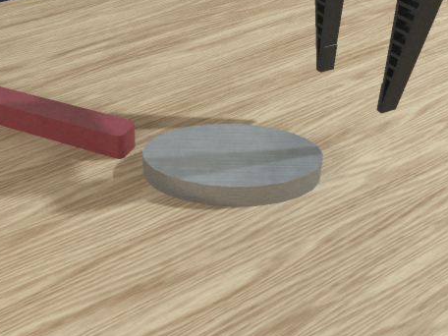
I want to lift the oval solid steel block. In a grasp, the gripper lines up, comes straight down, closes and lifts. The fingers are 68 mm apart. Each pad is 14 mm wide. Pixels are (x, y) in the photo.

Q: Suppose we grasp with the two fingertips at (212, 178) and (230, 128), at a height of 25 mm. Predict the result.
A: The fingers miss it, and close on air.
